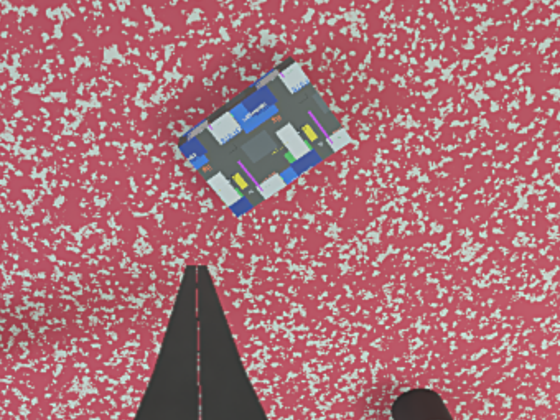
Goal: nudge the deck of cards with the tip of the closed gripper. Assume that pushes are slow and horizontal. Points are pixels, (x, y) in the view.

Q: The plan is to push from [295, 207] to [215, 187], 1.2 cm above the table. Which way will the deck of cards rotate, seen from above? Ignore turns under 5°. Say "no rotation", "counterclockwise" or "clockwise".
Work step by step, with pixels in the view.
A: In the view, it goes mostly left.
The center of mass is at [263, 139].
The push's line passes below the center of mass.
Pushing left, below the center of mass, turns it clockwise.
Answer: clockwise
